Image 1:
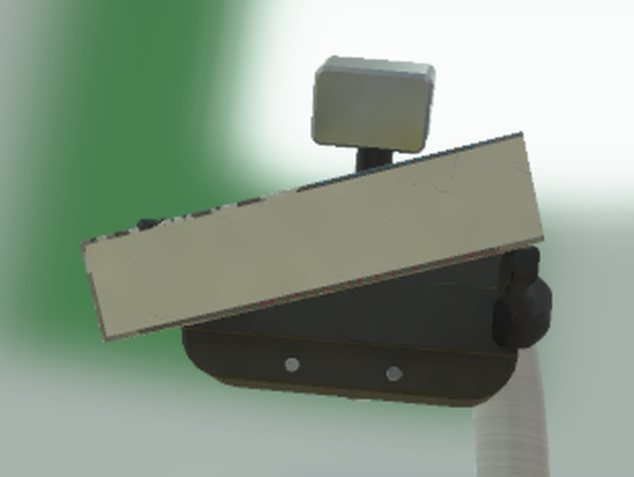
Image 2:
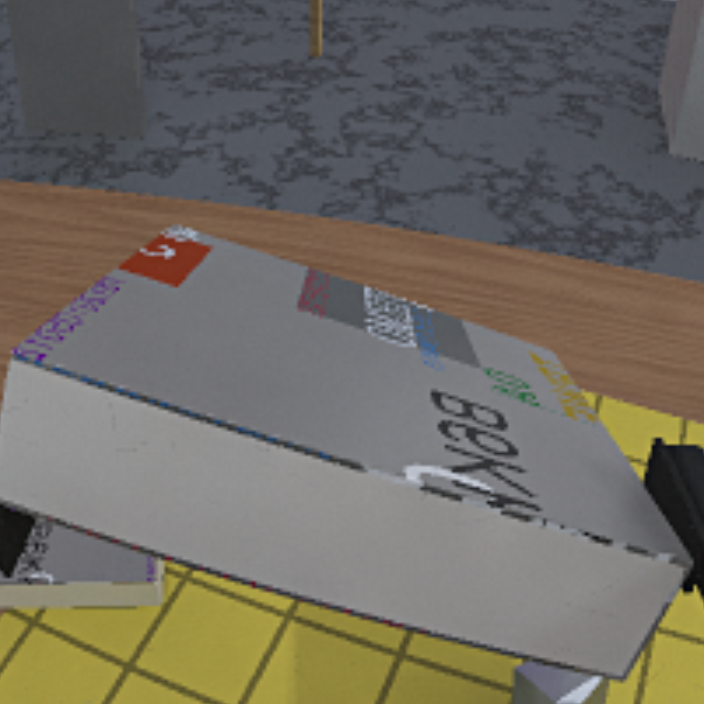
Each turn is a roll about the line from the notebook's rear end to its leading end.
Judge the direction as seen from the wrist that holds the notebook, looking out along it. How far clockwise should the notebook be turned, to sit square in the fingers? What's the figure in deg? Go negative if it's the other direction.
-17
